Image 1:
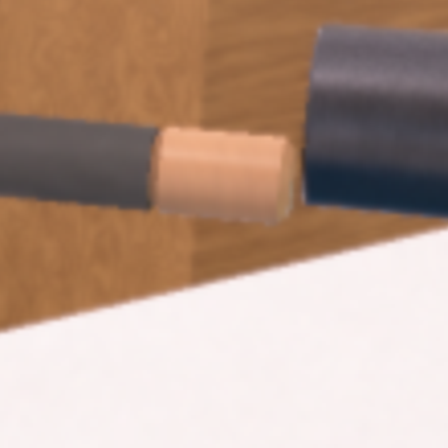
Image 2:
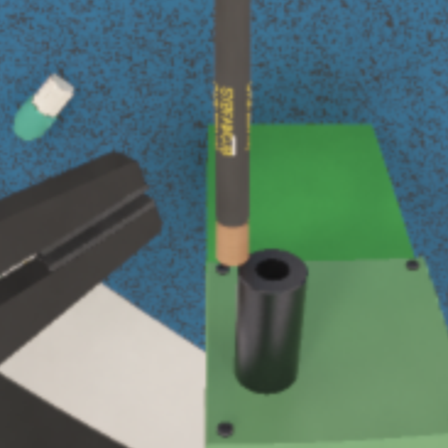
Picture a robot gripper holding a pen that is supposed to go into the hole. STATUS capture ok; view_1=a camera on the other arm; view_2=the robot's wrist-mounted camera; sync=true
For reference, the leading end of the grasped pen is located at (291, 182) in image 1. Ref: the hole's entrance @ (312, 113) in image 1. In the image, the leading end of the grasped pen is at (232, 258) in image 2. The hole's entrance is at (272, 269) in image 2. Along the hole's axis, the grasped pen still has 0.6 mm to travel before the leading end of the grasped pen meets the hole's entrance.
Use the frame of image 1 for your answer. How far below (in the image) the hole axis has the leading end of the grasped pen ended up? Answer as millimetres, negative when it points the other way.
7.0
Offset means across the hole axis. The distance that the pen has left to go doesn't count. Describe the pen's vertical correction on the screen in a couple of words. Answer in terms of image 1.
Move it up
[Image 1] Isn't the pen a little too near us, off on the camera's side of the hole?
Yes
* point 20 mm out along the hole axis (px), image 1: (119, 96)
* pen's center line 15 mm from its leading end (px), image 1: (140, 167)
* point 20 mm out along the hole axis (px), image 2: (276, 209)
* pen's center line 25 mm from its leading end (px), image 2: (232, 181)
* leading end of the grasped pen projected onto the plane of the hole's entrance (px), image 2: (232, 259)
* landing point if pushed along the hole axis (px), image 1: (298, 182)
